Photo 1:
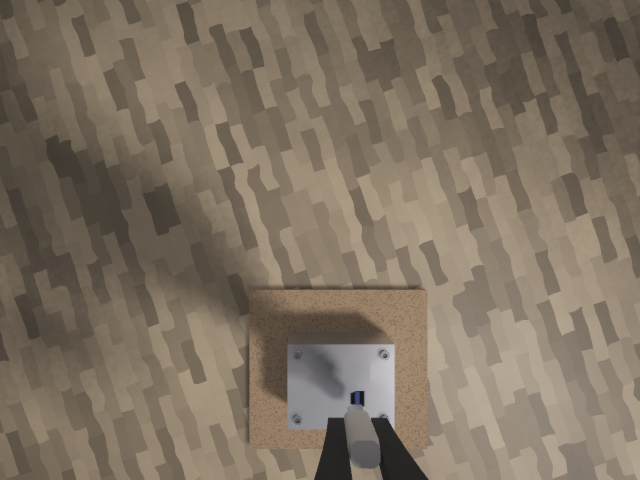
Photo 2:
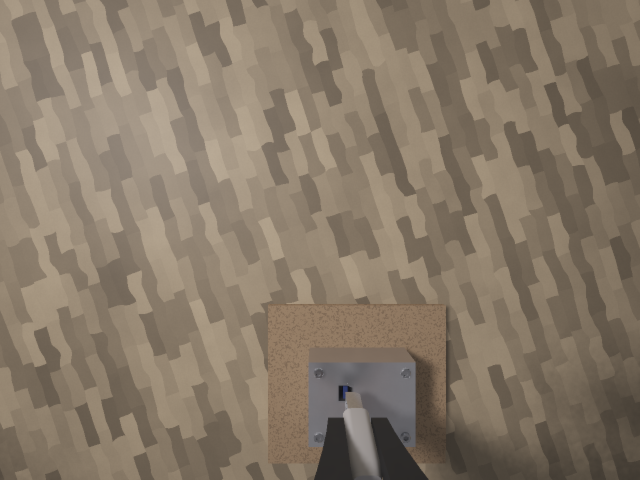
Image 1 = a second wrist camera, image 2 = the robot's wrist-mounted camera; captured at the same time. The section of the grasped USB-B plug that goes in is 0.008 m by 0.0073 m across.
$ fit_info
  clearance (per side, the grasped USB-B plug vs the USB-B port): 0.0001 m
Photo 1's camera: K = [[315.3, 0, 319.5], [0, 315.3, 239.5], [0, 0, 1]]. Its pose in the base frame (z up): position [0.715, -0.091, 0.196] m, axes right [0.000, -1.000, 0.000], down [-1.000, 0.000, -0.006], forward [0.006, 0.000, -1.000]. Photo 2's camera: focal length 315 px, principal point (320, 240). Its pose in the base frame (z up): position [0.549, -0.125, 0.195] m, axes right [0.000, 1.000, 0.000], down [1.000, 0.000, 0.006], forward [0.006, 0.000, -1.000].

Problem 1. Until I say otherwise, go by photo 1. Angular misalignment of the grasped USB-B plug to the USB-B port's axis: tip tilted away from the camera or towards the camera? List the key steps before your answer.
If it were straight, the grasped USB-B plug would be seen about 29° from end-on
It's seen about 17° from end-on
Its rear end leans 29 - 17 = 12° towards the camera, so its tip points away from the camera
Final answer: away
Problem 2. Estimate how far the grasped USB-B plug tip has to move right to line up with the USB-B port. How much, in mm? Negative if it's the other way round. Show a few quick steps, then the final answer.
Tip at (354, 413), USB-B port at (357, 398)
Gap along the axis ≈ 10.2 mm
Pushed straight in, it lands at (352, 402)
Its miss has a component of 6.0 px left
Scale that way ≈ 1.88 px/mm
Offset = 6.0 / 1.88 = 3.2 mm
Final answer: +3.2
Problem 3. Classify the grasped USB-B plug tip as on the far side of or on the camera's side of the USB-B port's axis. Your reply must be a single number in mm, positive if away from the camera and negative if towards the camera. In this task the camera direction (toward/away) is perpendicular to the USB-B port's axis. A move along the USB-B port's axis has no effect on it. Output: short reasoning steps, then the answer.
Photo 1: tip at (354, 413), USB-B port at (357, 398)
Photo 2: tip at (352, 398), USB-B port at (345, 393)
Let g be the gap along the axis, d the offset away from photo 1's camera, and s the offset to the right in photo 1
s ≈ -3.2 mm
In photo 1 it looks 6.0 mm out along the axis: 0.45 g + 0.89 d + 0.02 s = 6.0
In photo 2 it looks 3.0 mm out along the axis: 0.45 g - 0.89 d + 0.05 s = 3.0
Solving: g = 10.2 mm, d = 1.6 mm
Final answer: +1.6
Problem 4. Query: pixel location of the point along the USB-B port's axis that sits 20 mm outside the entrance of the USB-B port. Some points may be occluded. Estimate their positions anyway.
(362, 419)
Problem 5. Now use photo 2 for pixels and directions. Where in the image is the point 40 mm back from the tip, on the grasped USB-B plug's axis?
(365, 473)
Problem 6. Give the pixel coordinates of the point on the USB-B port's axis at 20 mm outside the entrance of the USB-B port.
(348, 414)
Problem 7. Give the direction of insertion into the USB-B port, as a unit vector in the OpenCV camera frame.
[0.00, -0.01, 1.00]
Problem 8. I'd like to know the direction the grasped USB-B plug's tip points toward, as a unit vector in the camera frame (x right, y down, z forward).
[-0.02, -0.21, 0.98]
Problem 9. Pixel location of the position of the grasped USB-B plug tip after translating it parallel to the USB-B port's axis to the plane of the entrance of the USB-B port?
(350, 388)
